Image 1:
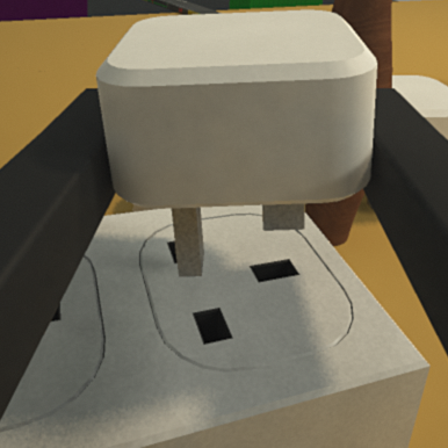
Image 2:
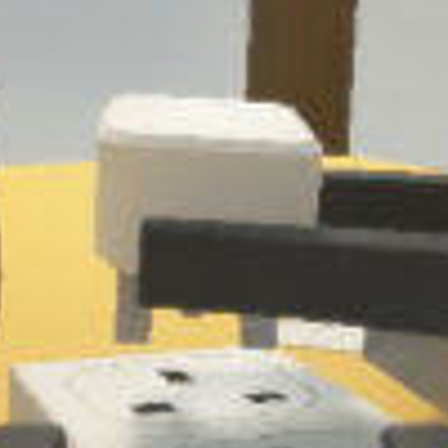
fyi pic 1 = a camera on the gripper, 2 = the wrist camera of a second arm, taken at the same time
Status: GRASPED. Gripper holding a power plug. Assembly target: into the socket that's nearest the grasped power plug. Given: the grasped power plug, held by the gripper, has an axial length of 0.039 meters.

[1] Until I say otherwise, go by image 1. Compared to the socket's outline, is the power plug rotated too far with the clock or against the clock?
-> with
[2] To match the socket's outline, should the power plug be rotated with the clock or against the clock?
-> against
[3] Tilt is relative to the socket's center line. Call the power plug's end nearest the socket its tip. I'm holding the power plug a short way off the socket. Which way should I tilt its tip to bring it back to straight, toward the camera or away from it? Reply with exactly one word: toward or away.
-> toward
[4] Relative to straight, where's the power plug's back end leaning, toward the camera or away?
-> It's leaning toward the camera.
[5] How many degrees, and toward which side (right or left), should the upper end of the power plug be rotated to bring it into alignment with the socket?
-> 7° to the right
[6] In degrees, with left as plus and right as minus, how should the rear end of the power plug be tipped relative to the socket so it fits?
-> -7°
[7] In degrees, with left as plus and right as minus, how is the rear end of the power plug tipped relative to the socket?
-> +7°
